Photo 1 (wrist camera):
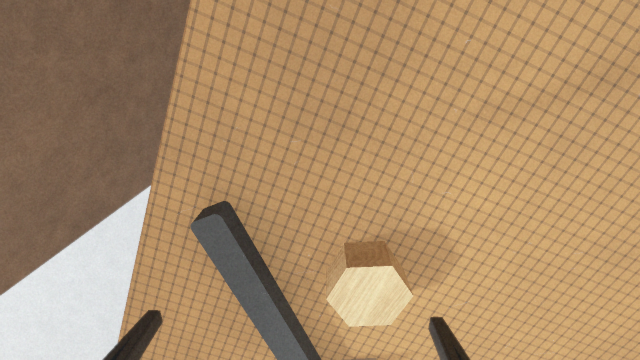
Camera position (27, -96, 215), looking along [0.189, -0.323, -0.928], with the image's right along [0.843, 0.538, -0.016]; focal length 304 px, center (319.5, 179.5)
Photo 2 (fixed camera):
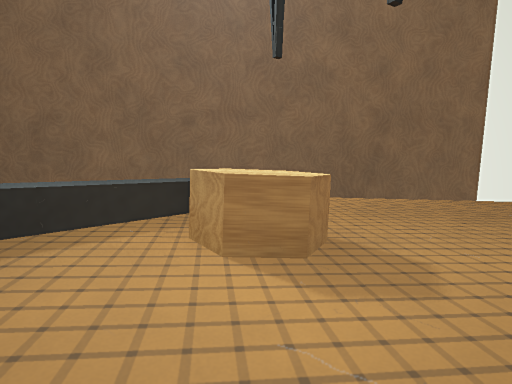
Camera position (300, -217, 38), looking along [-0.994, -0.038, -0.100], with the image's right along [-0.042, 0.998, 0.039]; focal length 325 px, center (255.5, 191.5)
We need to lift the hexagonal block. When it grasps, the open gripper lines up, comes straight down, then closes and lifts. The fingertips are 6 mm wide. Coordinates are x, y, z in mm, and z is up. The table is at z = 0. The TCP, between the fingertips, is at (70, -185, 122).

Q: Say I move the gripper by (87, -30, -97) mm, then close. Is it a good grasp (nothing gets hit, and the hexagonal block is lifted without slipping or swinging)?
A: Yes

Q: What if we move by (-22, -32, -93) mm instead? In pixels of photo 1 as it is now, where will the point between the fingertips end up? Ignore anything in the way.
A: (257, 229)

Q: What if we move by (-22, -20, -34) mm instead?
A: (243, 273)

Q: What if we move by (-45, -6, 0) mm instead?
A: (186, 279)

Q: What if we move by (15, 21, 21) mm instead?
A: (362, 347)

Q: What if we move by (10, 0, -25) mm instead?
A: (317, 286)
